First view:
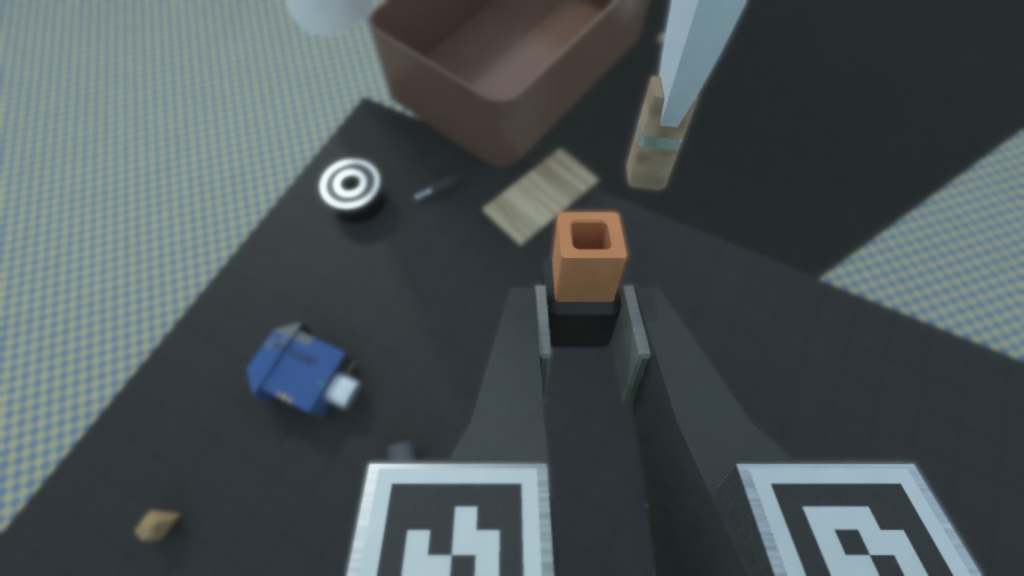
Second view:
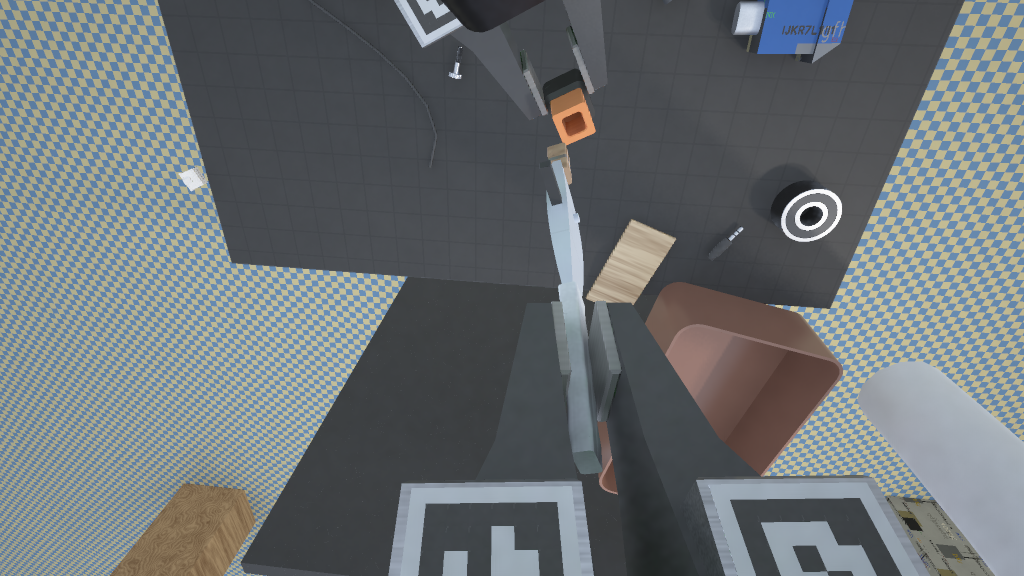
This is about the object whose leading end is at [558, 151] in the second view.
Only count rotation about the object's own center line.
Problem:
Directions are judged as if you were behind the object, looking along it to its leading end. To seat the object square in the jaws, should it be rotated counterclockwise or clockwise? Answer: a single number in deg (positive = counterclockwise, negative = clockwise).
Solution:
-19
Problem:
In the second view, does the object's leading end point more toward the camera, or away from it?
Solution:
Away
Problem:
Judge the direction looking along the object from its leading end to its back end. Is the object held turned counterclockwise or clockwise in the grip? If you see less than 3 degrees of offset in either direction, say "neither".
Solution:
Clockwise
